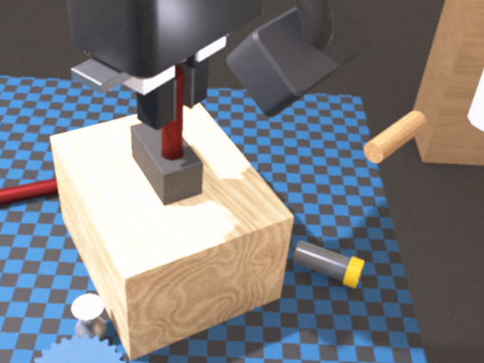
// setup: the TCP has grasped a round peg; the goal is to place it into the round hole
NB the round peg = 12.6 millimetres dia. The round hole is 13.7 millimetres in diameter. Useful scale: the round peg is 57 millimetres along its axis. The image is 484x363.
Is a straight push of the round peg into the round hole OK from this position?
Yes. It's lined up and straight, so slide it straight in.
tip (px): [172, 152]
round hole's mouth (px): [172, 153]
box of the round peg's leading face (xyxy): [161, 146, 182, 159]
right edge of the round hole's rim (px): [184, 153]
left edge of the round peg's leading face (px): [161, 152]
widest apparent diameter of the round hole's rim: 23 px
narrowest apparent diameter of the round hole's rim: 15 px
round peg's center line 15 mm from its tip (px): [172, 133]
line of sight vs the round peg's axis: 50.4°
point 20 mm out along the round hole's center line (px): [172, 126]
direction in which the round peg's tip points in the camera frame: [-0.07, 0.76, 0.64]
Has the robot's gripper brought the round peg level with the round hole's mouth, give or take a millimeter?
yes
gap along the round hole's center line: 0.2 mm
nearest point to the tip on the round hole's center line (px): [172, 152]
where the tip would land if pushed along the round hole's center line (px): [172, 153]
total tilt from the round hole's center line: 0.0°
